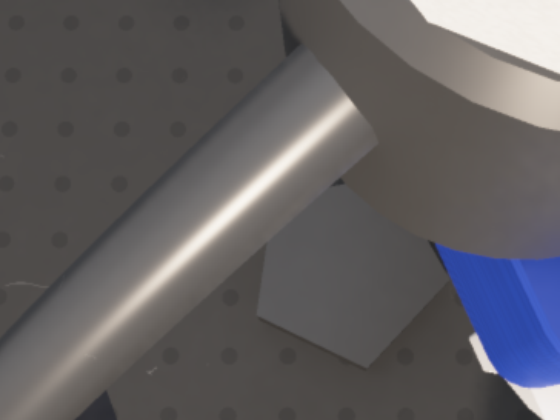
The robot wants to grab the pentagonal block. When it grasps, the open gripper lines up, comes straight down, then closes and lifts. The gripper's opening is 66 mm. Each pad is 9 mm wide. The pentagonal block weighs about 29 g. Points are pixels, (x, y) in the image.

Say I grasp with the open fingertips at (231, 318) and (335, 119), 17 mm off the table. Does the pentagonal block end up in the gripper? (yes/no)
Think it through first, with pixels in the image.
Way in: clear.
Between the pads: nothing. They close 2 mm short of it.
Answer: no
